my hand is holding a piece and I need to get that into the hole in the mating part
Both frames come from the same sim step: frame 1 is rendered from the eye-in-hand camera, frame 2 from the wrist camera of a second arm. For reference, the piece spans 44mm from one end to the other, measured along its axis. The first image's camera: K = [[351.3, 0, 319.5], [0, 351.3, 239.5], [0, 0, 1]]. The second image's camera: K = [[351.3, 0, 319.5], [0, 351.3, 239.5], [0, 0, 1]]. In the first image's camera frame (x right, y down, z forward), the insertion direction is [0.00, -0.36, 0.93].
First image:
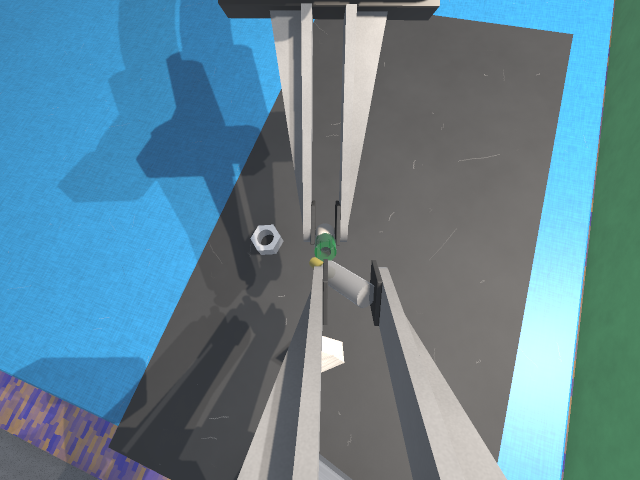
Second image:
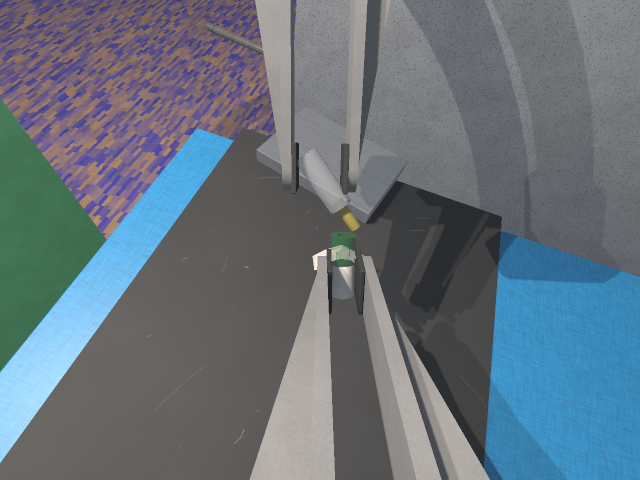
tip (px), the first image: [313, 262]
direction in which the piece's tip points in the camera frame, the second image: [0.57, 0.79, 0.23]
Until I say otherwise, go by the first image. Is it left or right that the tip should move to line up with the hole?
right
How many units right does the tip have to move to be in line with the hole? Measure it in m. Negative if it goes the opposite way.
0.0066
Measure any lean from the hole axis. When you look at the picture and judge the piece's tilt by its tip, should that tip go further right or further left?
The tip should go further right.
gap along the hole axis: 0.0020 m
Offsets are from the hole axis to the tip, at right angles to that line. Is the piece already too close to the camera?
No
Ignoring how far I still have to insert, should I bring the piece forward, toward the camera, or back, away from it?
I should bring it forward.
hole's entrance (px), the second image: [343, 234]
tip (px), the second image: [355, 228]
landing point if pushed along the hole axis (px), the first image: [313, 260]
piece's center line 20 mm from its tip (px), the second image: [333, 195]
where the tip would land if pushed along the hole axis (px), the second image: [355, 232]
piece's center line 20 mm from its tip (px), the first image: [335, 275]
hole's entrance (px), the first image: [325, 252]
